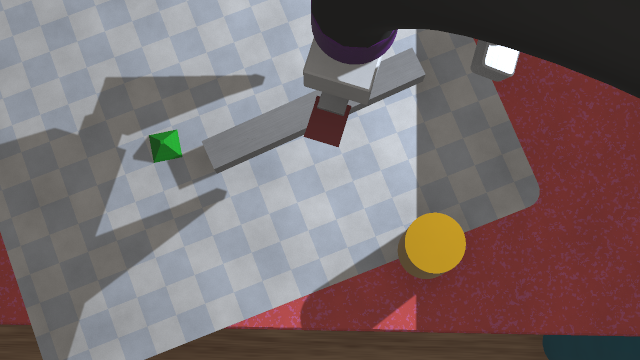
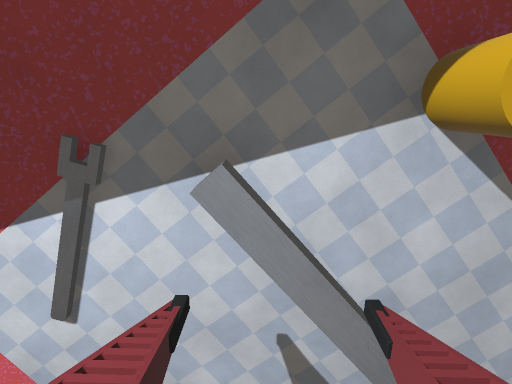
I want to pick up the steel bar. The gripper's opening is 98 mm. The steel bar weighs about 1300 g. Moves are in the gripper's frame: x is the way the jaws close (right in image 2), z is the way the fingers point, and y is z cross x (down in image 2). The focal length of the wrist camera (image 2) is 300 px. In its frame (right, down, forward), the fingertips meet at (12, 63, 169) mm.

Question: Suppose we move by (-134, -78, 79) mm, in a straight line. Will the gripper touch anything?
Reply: Yes.
